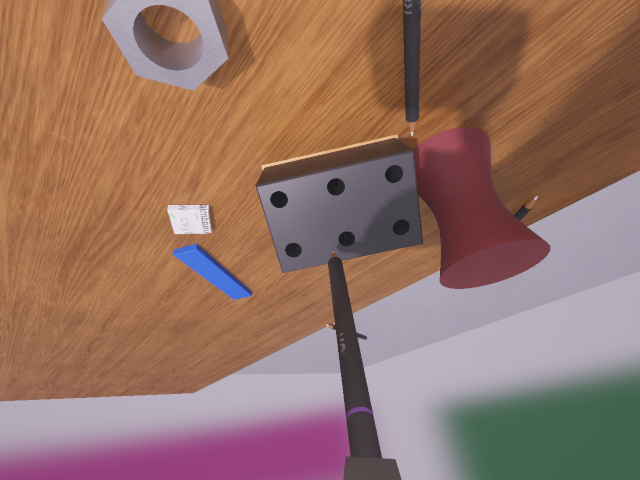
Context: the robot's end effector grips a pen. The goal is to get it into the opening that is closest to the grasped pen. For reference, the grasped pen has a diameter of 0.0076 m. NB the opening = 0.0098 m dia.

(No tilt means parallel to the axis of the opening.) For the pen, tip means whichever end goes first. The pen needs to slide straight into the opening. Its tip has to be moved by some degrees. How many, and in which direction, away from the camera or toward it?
2 degrees, toward the camera.
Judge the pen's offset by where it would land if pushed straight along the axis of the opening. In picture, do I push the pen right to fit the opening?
Yes
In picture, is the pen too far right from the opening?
No
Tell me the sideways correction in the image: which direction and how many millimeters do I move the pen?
Right, 9.0 mm
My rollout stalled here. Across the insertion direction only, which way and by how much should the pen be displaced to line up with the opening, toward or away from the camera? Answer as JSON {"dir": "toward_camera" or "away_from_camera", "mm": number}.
{"dir": "toward_camera", "mm": 2.8}
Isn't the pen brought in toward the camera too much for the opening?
No
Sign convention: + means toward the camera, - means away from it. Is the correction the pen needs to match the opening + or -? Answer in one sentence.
The correction is +.
